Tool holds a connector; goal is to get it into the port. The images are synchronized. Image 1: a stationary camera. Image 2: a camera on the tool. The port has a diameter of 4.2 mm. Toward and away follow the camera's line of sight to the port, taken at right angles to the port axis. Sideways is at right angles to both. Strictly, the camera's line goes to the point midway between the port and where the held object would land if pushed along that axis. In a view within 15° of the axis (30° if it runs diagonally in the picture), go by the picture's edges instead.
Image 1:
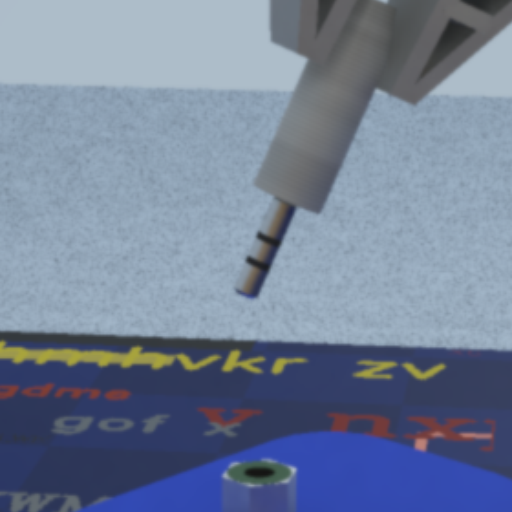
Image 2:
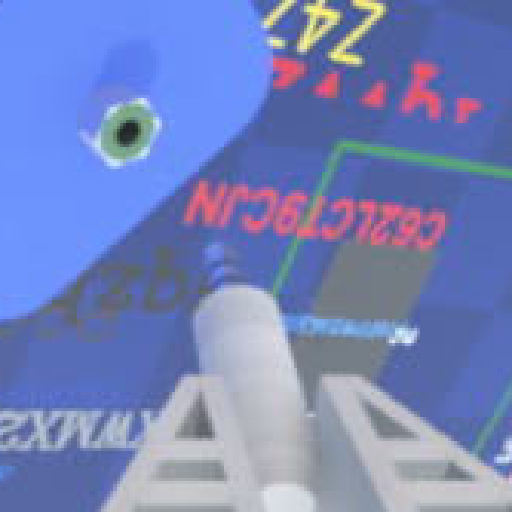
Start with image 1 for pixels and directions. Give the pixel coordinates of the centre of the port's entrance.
(259, 472)
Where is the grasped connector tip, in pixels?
(244, 295)
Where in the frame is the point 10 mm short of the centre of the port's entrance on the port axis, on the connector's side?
(259, 401)
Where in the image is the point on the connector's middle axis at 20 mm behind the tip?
(304, 157)
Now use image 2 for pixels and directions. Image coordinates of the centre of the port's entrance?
(128, 132)
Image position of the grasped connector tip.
(219, 250)
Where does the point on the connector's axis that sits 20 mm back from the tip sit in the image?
(243, 353)
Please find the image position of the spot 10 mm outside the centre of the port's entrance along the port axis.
(165, 163)
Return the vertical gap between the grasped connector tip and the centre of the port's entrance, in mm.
22.7
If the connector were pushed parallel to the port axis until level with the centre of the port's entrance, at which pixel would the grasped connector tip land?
(130, 173)
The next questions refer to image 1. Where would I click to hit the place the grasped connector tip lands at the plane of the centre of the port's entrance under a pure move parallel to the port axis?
(244, 456)
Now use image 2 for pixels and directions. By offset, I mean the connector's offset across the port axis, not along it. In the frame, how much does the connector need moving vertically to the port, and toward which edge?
4.1 mm, toward the top edge
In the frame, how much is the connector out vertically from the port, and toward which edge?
4.1 mm, toward the bottom edge
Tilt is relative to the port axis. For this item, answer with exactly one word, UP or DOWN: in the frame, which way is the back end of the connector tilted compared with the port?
DOWN
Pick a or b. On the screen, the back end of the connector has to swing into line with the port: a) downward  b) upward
b
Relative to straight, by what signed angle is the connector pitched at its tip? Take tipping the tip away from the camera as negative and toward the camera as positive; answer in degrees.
-16°
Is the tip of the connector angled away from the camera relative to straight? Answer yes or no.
yes
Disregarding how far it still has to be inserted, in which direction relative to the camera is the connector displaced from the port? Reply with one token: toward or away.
away
